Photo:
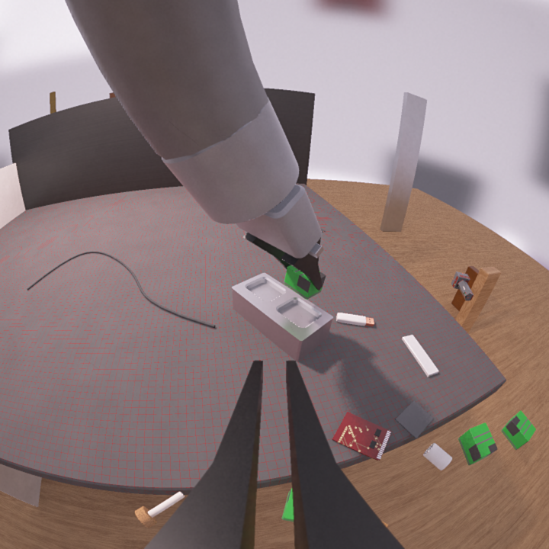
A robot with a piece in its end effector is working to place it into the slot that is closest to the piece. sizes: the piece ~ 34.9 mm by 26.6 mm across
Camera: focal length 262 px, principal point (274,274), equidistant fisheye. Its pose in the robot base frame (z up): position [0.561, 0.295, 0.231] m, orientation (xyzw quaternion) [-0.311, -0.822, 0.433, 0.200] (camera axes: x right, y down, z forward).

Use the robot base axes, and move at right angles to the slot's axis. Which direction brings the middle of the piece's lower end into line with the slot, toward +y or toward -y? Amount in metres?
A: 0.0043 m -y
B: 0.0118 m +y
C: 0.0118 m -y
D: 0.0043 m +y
D
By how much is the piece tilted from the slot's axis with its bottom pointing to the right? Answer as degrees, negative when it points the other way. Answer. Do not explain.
-5
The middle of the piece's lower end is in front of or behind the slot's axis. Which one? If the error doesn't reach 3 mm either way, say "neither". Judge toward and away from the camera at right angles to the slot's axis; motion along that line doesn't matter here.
Behind
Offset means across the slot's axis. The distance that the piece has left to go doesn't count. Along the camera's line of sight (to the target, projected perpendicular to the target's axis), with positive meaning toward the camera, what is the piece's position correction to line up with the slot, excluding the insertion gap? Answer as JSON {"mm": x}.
{"mm": 7.1}
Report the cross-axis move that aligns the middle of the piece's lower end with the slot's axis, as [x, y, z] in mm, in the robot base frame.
[5.6, 4.3, 0.0]
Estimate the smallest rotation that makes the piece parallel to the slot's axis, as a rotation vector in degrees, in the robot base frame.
[4, 4, 0]
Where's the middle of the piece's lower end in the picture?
(302,287)
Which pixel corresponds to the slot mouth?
(298,311)
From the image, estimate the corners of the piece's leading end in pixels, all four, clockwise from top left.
(283,283), (298,276), (321,291), (306,300)
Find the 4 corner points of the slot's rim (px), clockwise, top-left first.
(275,308), (295,297), (321,314), (302,328)
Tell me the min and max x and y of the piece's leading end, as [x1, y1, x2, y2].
[283, 276, 321, 300]
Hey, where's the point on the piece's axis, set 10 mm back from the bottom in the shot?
(304,280)
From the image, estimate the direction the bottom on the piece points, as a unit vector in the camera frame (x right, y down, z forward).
[-0.15, 0.83, 0.54]
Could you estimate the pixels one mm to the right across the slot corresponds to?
0.9
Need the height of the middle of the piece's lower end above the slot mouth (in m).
0.0291
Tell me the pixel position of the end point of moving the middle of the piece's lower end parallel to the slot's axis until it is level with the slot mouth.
(299,307)
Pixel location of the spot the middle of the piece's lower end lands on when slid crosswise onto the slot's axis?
(301,291)
